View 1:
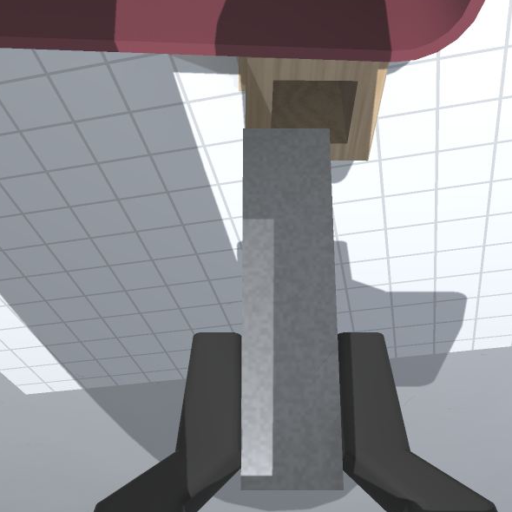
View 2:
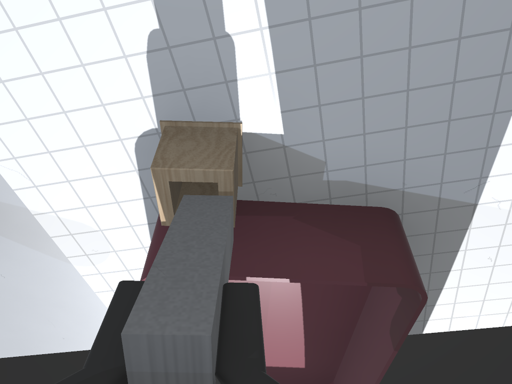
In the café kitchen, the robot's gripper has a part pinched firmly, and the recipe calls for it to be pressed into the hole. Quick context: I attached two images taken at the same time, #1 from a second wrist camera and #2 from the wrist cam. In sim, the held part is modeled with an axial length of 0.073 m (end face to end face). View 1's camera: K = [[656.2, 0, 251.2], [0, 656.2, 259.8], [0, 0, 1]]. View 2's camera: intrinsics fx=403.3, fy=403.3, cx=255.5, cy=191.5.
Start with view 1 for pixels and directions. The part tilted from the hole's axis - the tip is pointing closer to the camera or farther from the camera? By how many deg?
18.7 degrees closer
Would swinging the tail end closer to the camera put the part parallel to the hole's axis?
yes
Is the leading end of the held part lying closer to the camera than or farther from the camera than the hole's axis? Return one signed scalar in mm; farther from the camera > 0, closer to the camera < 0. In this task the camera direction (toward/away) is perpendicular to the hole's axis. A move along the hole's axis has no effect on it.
0
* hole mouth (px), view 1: (312,113)
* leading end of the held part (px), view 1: (284,148)
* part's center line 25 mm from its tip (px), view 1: (285,253)
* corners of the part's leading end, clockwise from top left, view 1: (243,128), (329,128), (320,166), (244,166)
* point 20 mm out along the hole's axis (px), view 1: (317,175)
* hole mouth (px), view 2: (195,200)
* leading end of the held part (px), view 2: (209,217)
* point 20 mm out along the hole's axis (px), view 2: (188,237)
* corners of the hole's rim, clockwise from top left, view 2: (168,181), (217,182), (219,217), (174,216)
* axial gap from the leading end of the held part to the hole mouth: 11 mm
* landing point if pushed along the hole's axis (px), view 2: (212,198)
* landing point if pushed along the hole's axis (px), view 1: (282,116)
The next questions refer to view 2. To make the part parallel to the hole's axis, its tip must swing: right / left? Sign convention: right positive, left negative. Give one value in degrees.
-3.6
